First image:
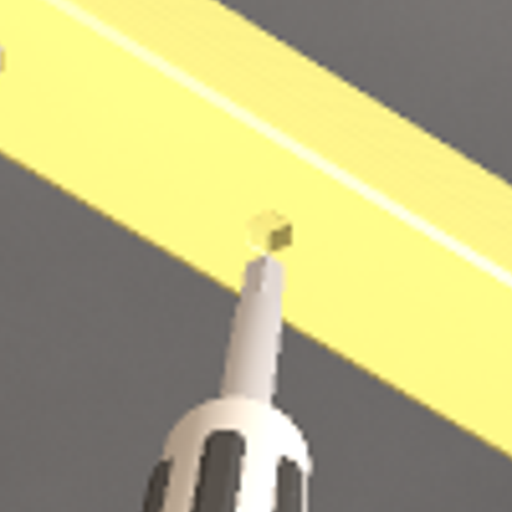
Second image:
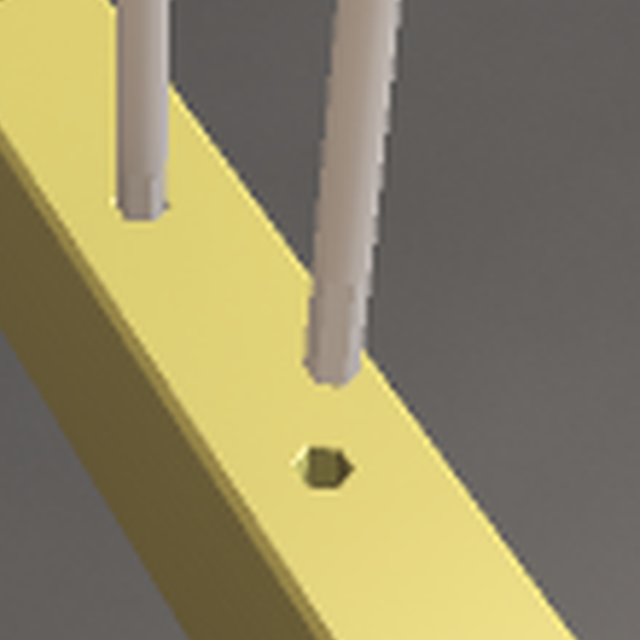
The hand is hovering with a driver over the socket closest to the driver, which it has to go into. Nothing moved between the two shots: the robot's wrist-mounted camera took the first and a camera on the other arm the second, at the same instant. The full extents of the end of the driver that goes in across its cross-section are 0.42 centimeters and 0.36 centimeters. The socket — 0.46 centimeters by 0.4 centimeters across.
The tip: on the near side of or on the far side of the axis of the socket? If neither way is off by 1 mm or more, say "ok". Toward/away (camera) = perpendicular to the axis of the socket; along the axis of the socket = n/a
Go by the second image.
ok

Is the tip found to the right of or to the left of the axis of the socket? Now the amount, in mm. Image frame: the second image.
Right, 0.2 mm

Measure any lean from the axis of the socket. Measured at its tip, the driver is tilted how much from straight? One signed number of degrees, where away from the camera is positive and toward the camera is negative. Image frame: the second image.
-5.2°

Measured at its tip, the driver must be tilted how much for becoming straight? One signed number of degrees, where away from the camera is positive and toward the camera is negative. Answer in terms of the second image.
+5.2°

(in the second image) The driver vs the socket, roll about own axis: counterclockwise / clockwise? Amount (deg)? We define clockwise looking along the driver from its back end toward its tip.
Hard to tell from this view: probably between 24.0 degrees clockwise and 6.0 degrees counterclockwise. I'd look again from closer, or from another side.
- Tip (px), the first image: (265, 274)
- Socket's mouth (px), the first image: (269, 233)
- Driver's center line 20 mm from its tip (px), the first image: (252, 358)
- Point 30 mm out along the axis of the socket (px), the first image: (257, 383)
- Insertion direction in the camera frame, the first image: [0.00, -0.39, 0.92]
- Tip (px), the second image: (331, 371)
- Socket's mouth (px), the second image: (322, 467)
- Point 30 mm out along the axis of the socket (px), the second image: (342, 179)
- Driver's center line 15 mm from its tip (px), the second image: (347, 213)
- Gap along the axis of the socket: 10.1 mm
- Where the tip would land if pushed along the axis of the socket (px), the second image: (324, 462)
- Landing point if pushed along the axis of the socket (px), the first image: (268, 228)
